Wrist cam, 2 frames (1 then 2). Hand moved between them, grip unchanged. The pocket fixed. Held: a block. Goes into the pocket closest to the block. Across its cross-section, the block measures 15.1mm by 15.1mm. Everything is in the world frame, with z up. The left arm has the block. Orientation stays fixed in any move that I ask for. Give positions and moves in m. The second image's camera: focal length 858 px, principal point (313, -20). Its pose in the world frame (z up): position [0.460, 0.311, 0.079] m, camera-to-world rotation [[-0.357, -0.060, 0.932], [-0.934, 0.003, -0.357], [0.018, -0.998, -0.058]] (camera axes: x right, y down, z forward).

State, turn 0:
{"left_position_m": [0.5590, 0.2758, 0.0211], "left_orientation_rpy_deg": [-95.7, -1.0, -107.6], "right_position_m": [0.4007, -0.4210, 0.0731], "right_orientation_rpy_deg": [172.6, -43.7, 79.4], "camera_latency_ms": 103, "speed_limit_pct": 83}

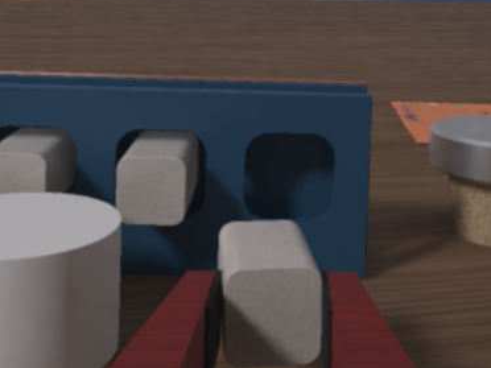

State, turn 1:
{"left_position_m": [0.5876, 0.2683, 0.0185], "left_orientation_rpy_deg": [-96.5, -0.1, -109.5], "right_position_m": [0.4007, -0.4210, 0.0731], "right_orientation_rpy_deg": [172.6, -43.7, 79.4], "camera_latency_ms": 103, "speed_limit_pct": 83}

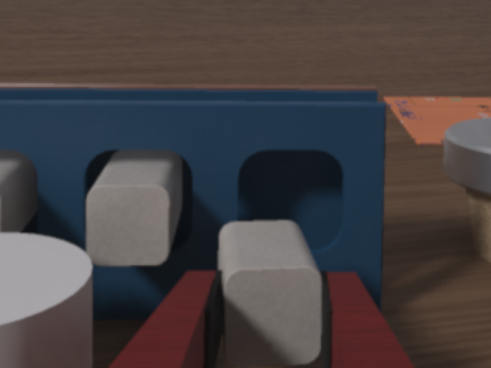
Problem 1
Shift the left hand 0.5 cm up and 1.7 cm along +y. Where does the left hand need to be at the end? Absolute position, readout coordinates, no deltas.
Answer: [0.5876, 0.2853, 0.0235]

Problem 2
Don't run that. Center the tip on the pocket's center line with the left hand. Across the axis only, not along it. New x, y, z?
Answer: [0.5858, 0.2625, 0.0244]

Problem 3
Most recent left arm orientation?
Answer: [-96.5, -0.1, -109.5]
